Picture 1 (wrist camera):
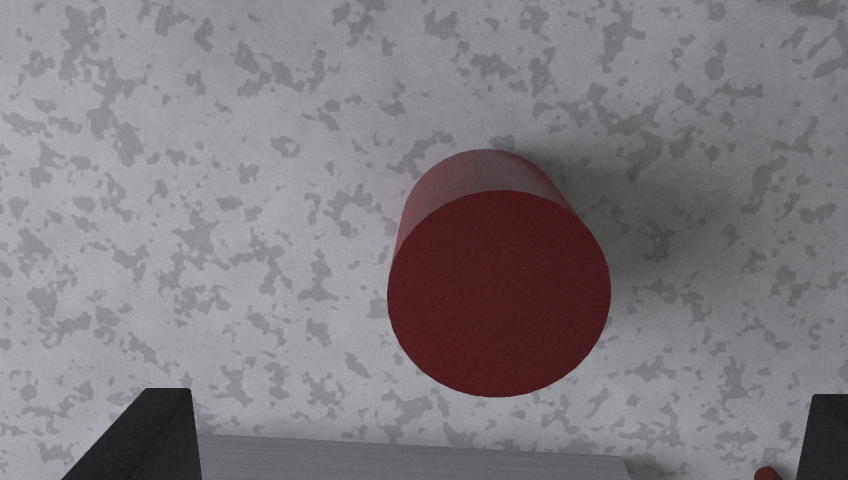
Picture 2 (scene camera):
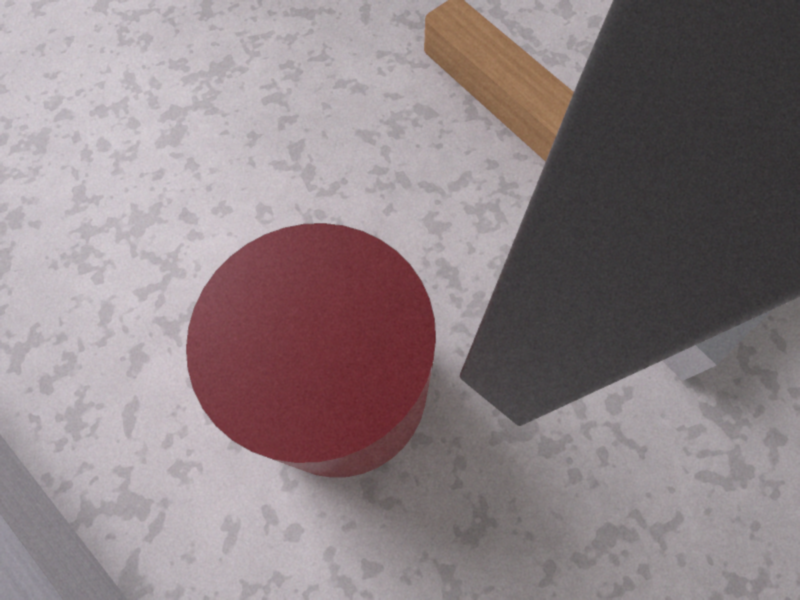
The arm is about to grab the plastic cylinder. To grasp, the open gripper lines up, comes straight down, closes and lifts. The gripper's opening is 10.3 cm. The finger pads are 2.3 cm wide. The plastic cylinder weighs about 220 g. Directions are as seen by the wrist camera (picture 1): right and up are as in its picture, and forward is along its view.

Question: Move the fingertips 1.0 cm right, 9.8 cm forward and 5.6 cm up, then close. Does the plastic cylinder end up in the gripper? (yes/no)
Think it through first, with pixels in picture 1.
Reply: Open fingertips: [335, 177] and [656, 177]
Their height above the table: 4.6 cm
Way in: clear.
The fingers overlap it by 2.4 cm from their tips.
They meet a corner or a slope.
That's too steep for friction to hold.
Answer: no
